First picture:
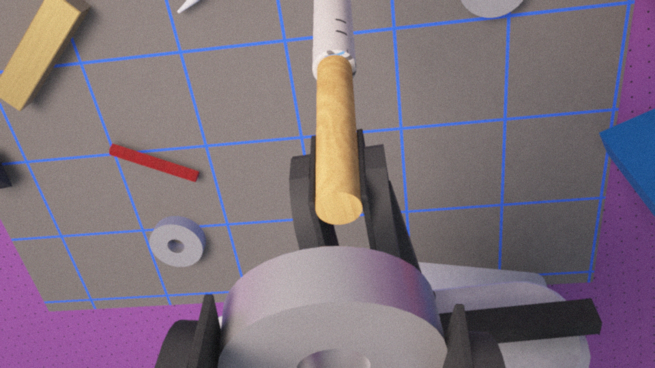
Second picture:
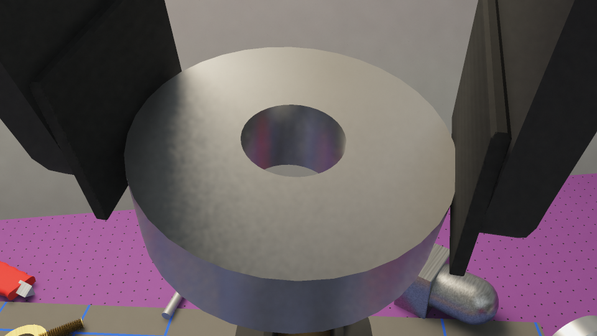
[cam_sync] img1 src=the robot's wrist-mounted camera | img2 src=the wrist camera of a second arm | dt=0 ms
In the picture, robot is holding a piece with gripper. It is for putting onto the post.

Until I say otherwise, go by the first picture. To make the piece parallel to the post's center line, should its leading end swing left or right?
Right
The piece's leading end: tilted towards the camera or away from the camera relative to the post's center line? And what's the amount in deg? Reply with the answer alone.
0°
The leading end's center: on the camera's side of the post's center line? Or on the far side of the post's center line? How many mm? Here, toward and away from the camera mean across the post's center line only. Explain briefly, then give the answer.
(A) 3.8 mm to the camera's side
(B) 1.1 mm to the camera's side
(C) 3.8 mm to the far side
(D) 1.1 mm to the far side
The first picture: leading end at (329, 313), post at (338, 208)
The second picture: leading end at (289, 198), post at (305, 293)
Let g be the gap along the axis, d the offset away from the first picture's camera, and s the offset to the right in the first picture
s ≈ -2.1 mm
In the first picture it looks 17.6 mm out along the axis: 0.72 g + 0.69 d + 0.01 s = 17.6
In the second picture it looks 11.3 mm out along the axis: 0.51 g - 0.85 d - 0.12 s = 11.3
Solving: g = 23.4 mm, d = 1.1 mm
=> D
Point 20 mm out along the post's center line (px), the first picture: (341, 293)
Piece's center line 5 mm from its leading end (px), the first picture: (331, 339)
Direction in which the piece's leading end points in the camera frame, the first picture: [-0.06, -0.68, 0.73]
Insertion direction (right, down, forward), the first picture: [-0.01, -0.69, 0.72]
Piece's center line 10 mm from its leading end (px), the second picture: (293, 138)
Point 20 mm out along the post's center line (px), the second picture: (307, 212)
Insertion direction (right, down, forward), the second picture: [-0.01, 0.70, 0.72]
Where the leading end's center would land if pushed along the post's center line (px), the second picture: (290, 296)
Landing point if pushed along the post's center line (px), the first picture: (328, 212)
